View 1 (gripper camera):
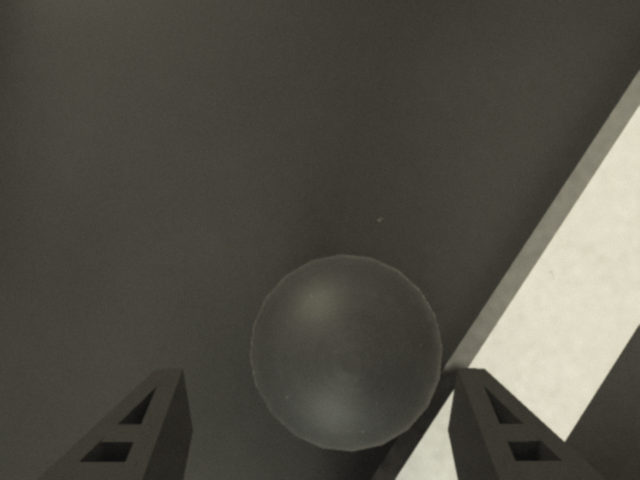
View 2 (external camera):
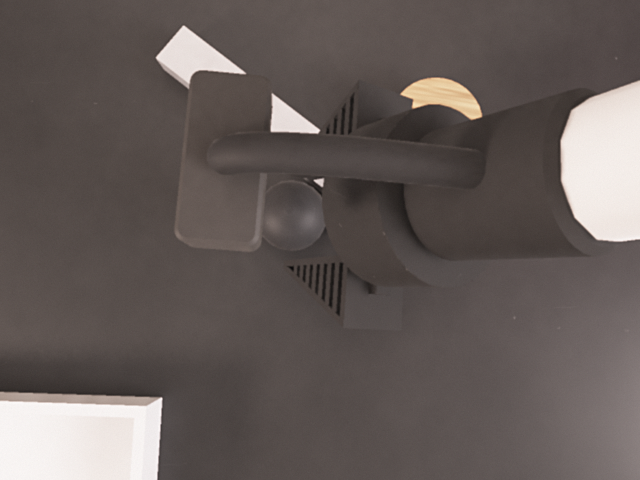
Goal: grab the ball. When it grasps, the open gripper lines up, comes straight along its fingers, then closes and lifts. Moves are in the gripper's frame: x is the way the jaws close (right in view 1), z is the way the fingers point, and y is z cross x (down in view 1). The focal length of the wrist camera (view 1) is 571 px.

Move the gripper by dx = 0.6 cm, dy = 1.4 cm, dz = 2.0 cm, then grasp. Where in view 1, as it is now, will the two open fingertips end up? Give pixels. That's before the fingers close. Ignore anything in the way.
(237, 380) and (453, 379)

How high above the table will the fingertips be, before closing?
2.5 cm

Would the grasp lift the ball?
Yes
